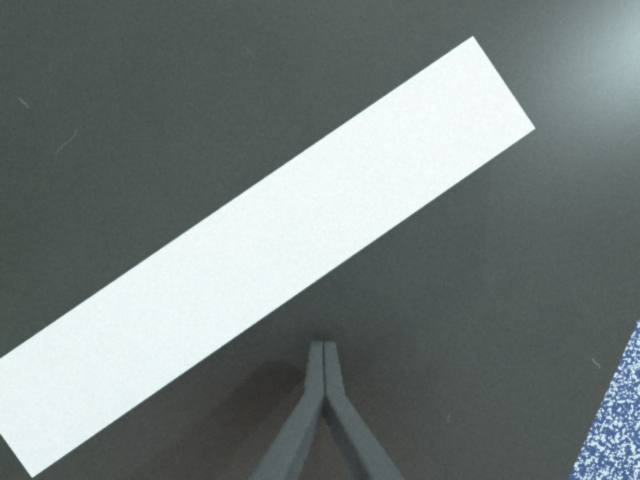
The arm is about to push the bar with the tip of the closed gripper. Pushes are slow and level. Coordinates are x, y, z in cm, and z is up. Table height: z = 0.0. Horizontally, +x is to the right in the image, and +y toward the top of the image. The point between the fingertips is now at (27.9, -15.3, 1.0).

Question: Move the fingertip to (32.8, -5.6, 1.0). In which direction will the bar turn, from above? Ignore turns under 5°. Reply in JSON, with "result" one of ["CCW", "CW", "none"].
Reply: {"result": "CCW"}

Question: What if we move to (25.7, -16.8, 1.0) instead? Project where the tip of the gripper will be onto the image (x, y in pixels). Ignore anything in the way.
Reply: (265, 393)

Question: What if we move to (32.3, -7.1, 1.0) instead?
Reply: (437, 140)
